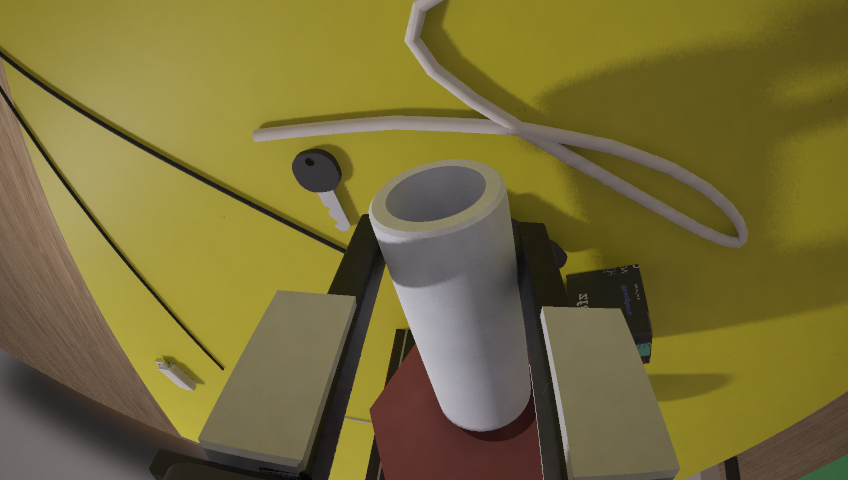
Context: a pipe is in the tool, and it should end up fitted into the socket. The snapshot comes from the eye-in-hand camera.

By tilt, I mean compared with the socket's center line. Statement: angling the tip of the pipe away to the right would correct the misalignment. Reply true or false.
false

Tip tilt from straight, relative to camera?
7° toward the camera.

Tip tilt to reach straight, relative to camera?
7° away from the camera.

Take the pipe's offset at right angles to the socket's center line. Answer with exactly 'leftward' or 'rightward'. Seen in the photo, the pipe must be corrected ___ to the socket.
rightward
